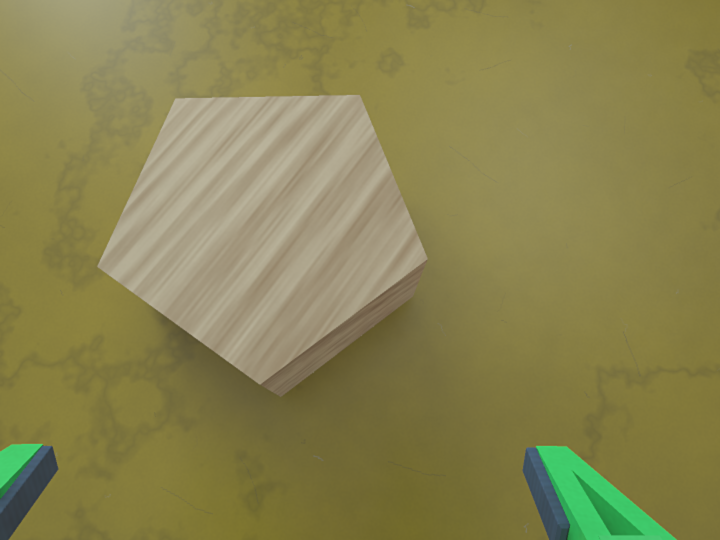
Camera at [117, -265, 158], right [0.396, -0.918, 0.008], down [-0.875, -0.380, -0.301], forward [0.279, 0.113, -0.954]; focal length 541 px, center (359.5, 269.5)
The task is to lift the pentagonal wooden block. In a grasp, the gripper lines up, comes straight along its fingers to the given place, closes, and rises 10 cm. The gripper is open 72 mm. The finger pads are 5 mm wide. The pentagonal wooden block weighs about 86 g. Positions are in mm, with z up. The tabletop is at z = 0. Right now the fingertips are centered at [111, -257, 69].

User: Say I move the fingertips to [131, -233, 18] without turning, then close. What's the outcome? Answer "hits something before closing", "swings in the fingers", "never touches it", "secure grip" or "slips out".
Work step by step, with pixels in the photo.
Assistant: Open fingertips: [124, 336] and [401, 337]
Their height above the table: 18 mm
Way in: clear.
The fingers overlap it by 22 mm from their tips.
They meet a corner or a slope.
That's too steep for friction to hold.
Answer: slips out
